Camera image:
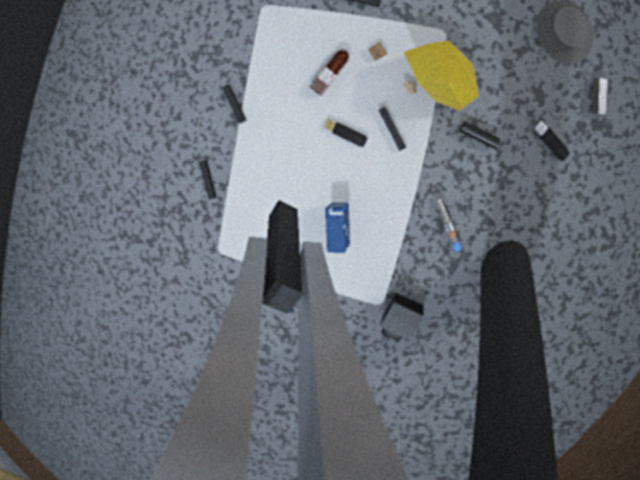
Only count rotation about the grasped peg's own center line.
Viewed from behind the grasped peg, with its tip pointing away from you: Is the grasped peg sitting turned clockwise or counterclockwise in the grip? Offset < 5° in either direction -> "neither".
Clockwise
